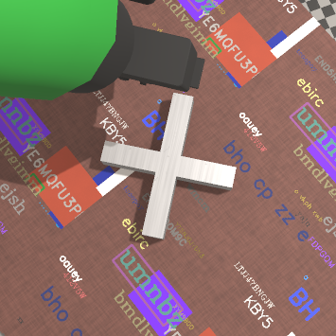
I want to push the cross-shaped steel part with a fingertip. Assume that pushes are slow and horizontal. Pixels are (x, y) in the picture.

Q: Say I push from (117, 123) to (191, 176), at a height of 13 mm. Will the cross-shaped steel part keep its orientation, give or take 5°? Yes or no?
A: No
